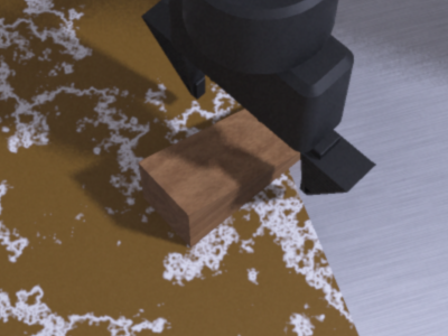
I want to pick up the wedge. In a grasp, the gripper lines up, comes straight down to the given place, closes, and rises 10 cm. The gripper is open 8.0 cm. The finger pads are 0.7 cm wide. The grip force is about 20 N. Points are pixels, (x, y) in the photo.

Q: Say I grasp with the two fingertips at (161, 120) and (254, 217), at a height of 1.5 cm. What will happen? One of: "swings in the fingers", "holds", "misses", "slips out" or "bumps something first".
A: holds
